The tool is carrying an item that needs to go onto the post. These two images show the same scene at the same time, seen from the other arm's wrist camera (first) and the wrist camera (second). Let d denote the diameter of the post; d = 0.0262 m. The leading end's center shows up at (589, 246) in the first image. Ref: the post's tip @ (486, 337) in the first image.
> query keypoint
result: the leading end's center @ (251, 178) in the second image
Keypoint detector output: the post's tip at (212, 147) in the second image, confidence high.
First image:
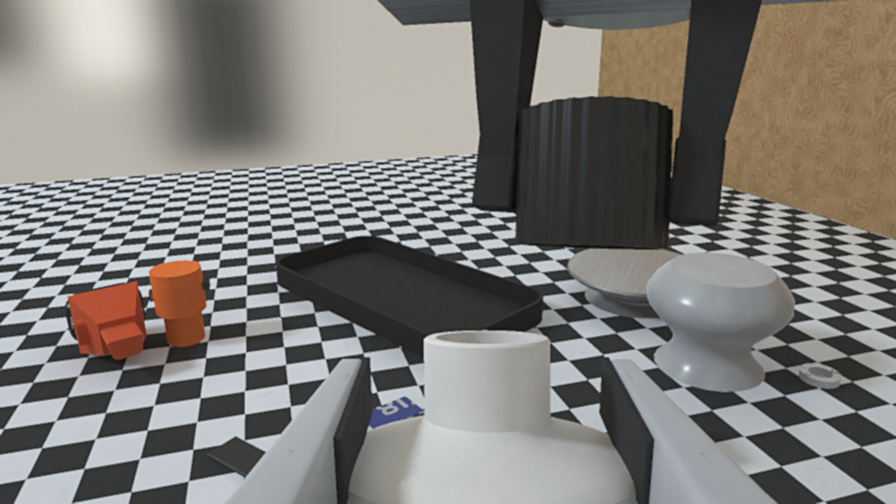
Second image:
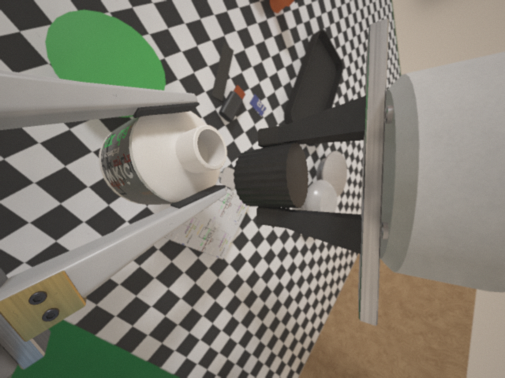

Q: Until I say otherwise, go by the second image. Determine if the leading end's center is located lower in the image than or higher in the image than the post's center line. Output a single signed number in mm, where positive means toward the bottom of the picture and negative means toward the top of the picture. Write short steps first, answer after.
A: Leading end at (251, 178), post at (212, 147)
Gap along the axis ≈ 18.9 mm
Pushed straight on, it lands at (226, 181)
Its miss has a component of 35.9 px toward the bottom of the picture
Scale that way ≈ 1.67 px/mm
Offset = 35.9 / 1.67 = 21.5 mm
Answer: 21.5

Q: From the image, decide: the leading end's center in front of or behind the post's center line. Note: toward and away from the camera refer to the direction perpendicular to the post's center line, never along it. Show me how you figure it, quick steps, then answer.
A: The second image: leading end at (251, 178), post at (212, 147)
The first image: leading end at (589, 246), post at (486, 337)
Let g be the gap along the axis, d the offset away from the second image's camera, and s the offset downward in the second image
s ≈ 21.6 mm
In the second image it looks 15.5 mm out along the axis: 0.72 g + 0.68 d - 0.09 s = 15.5
In the first image it looks 19.2 mm out along the axis: 0.99 g + 0.12 d - 0.01 s = 19.2
Solving: g = 18.9 mm, d = 5.6 mm
Answer: Behind

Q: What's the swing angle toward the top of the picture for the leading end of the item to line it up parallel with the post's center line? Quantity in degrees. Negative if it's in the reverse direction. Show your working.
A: Leading end at (251, 178)
20 mm back along its center line: (283, 176)
If it were straight, that would be at (283, 174)
The difference has a component of 1.7 px toward the bottom of the picture
At about 1.95 px/mm, that's 1.7 / 1.95 = 0.9 mm
Its back end leans asin(0.9 / 20) = 3° that way, so its leading end points toward the top of the picture
Answer: -3
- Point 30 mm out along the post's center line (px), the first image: (486, 194)
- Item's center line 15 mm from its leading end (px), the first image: (592, 176)
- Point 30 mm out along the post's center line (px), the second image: (255, 135)
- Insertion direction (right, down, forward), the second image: [-0.83, 0.07, 0.56]
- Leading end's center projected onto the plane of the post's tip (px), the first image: (590, 335)

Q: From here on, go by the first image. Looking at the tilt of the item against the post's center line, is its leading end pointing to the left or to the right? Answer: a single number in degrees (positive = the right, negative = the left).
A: -2

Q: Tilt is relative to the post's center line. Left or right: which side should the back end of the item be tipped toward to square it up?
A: Left

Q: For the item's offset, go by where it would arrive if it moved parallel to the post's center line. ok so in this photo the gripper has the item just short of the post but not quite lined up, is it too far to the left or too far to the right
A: too far to the right
